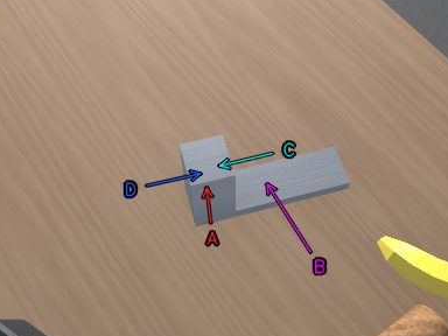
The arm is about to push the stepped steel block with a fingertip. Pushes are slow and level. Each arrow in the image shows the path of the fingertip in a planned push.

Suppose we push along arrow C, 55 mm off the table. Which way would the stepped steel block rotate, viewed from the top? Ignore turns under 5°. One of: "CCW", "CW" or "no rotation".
no rotation
